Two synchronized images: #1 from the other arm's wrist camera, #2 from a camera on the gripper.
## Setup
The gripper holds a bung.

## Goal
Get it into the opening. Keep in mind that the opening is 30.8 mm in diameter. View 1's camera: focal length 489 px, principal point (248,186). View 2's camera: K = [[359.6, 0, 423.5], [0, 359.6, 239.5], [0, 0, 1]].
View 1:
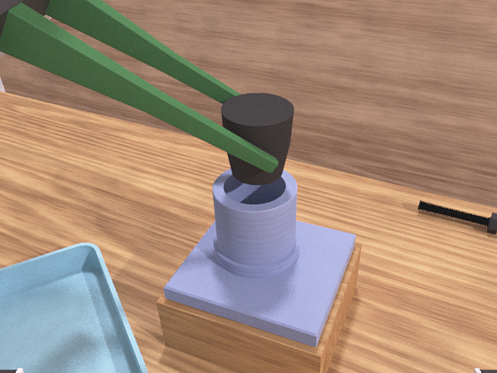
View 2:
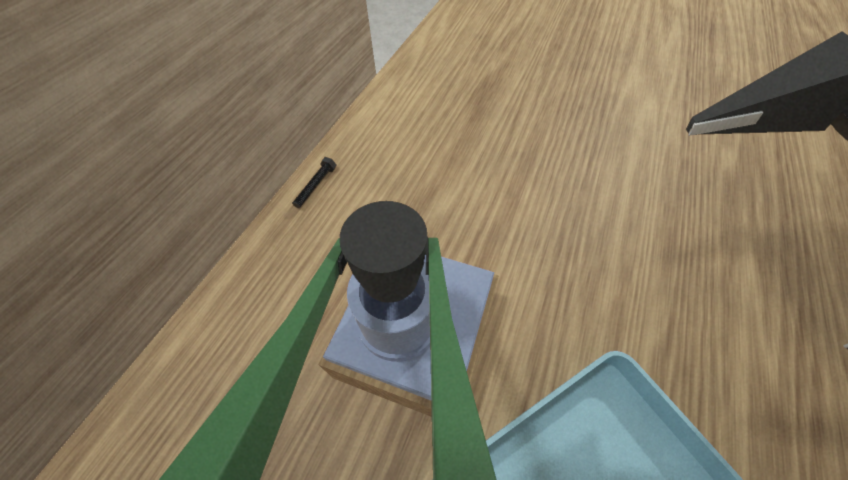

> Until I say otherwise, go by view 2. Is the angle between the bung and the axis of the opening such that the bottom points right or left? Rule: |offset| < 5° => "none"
none

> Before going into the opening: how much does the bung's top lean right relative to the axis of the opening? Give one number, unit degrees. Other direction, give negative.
1

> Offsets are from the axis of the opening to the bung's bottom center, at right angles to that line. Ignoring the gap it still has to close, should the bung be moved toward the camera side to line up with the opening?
Yes

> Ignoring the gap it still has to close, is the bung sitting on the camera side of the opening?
No

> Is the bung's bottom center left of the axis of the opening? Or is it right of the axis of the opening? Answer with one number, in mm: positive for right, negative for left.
0
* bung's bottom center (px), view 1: (257,170)
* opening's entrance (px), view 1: (254,185)
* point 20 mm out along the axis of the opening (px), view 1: (253,150)
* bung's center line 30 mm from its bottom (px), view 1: (257,114)
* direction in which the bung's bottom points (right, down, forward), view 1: [0.01, 0.81, 0.59]
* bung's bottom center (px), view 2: (390,277)
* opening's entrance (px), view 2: (392,288)
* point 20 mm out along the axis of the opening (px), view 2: (387,268)
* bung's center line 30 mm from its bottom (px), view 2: (384,238)
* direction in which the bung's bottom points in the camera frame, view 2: [0.00, 0.56, 0.83]
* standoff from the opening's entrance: 9 mm
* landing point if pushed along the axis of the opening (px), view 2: (392,285)
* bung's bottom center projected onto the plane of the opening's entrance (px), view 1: (257,185)
